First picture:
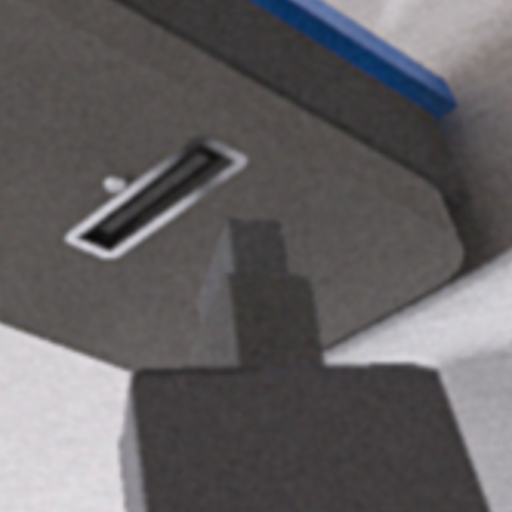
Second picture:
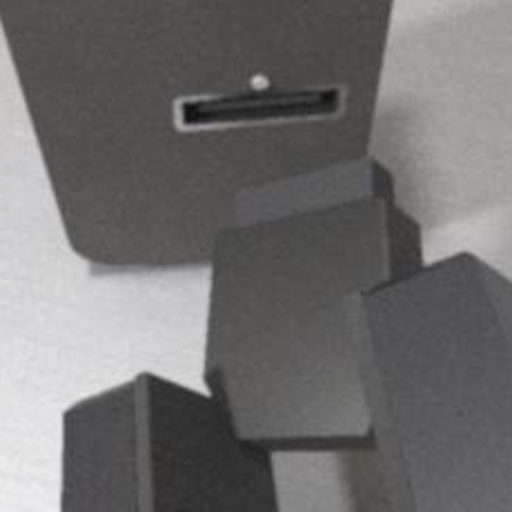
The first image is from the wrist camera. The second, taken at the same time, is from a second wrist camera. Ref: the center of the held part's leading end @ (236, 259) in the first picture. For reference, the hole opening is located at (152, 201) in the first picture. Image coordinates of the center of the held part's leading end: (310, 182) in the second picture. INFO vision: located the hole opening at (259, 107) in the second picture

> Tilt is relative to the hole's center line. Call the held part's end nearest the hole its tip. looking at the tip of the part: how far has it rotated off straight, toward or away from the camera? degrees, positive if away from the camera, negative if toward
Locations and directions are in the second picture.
-3°

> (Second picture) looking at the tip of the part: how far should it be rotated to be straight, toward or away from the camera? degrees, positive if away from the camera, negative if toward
+3°

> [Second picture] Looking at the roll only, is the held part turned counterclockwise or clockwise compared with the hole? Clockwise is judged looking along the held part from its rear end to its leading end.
counterclockwise

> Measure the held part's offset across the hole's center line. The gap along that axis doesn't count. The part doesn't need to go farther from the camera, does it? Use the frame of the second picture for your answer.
No, it doesn't.

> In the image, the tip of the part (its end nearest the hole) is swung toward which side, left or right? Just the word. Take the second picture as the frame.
right

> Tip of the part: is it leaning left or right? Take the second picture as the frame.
Right.

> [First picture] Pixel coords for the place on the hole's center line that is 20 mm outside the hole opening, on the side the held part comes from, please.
(179, 366)

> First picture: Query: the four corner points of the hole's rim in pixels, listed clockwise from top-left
(74, 237), (201, 142), (237, 161), (110, 252)

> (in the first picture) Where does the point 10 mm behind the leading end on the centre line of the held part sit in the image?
(247, 354)

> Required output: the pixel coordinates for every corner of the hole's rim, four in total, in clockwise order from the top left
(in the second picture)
(180, 101), (340, 88), (337, 113), (183, 126)

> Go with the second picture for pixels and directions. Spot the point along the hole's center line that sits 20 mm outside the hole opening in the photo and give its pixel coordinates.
(286, 244)

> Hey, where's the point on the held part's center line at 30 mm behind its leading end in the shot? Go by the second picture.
(311, 437)

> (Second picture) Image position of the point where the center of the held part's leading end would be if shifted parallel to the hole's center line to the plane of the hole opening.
(298, 128)

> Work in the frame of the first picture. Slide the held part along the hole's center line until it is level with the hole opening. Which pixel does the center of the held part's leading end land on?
(221, 194)

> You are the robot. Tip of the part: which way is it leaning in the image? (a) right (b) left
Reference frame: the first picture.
a
